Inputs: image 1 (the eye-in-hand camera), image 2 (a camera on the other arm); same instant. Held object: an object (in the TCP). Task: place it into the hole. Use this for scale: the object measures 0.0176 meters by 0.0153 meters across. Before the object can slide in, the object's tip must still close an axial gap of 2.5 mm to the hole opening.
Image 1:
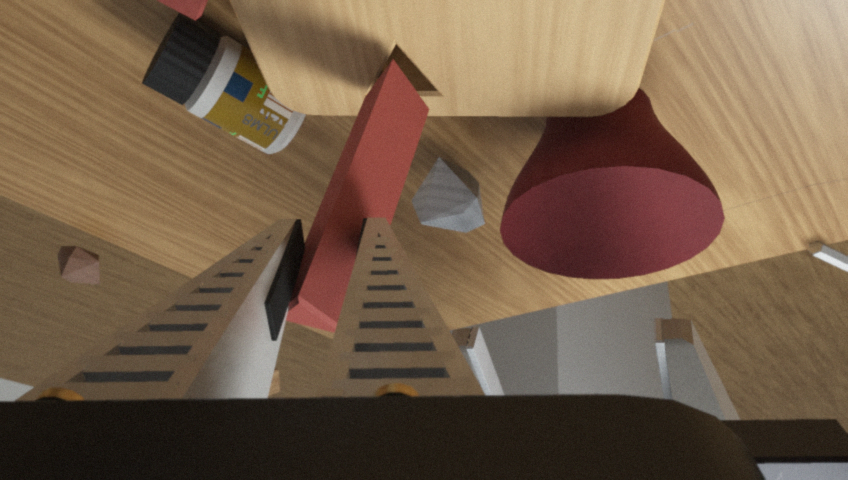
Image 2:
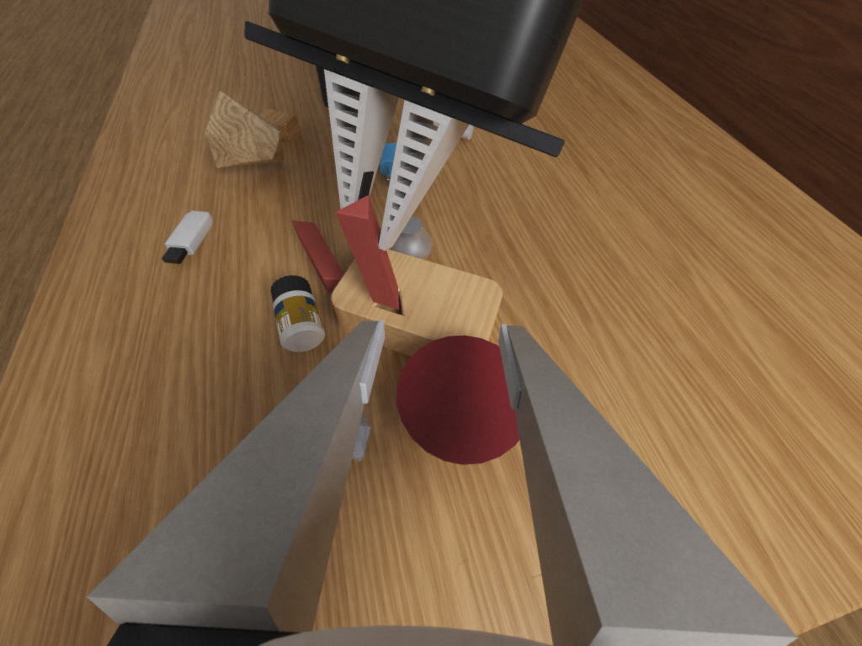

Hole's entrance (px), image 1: [401, 78]
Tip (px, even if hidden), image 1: [396, 86]
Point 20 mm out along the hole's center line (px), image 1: [391, 138]
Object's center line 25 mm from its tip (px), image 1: [367, 163]
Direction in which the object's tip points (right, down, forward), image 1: [0.26, -0.85, 0.46]
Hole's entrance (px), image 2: [392, 303]
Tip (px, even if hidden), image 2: [390, 300]
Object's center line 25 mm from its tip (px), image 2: [379, 270]
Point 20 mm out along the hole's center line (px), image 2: [389, 281]
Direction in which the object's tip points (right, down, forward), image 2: [0.14, 0.58, 0.80]
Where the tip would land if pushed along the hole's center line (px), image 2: [390, 302]
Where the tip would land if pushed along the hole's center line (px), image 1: [397, 79]
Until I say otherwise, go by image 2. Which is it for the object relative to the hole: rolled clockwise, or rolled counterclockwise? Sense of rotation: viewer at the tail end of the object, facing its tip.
Clockwise
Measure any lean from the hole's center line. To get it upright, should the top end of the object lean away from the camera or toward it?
toward
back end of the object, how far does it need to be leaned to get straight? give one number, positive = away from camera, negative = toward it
-4.2°
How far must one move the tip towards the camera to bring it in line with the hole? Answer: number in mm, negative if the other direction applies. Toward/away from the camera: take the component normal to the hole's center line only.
0
